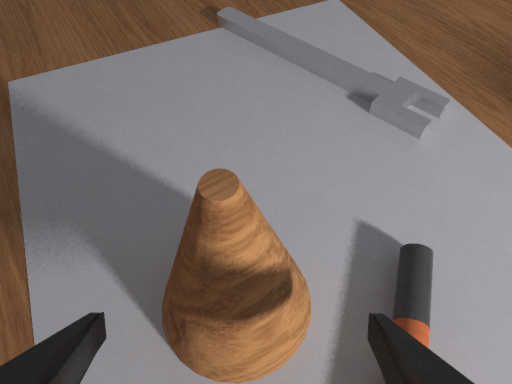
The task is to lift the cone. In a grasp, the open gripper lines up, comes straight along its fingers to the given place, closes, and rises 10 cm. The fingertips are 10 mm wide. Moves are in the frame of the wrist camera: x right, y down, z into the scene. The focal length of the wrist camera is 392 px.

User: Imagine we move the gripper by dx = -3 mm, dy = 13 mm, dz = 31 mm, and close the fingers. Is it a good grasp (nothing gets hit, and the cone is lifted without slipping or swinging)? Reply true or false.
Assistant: false

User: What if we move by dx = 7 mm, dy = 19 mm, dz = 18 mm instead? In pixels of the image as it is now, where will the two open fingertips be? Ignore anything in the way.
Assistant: (140, 357) and (372, 358)

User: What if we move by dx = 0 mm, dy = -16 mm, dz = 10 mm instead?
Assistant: (115, 275) and (360, 275)

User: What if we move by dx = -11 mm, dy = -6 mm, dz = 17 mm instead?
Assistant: (94, 294) and (327, 295)

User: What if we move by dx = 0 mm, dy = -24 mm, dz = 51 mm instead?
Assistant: (145, 239) and (337, 239)

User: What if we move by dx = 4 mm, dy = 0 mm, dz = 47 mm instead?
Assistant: (152, 291) and (349, 292)
